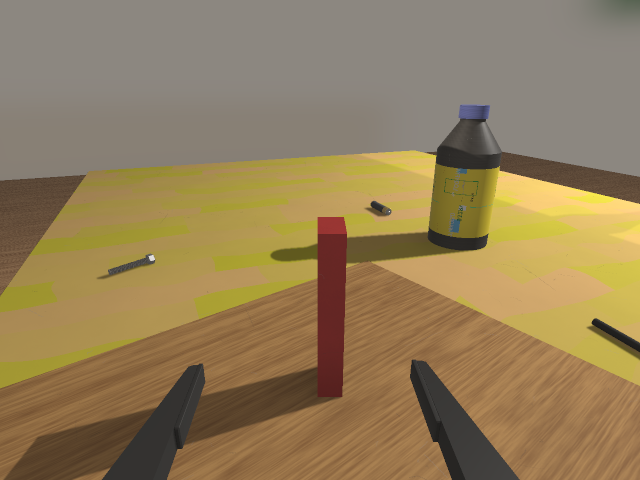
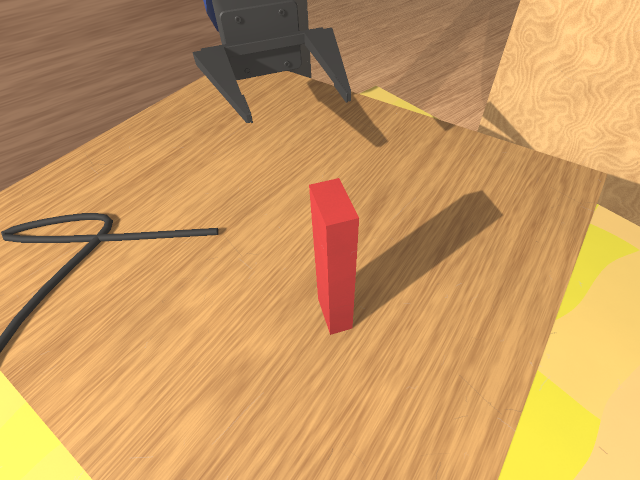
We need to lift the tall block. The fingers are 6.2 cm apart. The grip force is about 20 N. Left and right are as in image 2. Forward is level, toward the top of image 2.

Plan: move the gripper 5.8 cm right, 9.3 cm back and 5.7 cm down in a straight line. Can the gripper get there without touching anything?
No
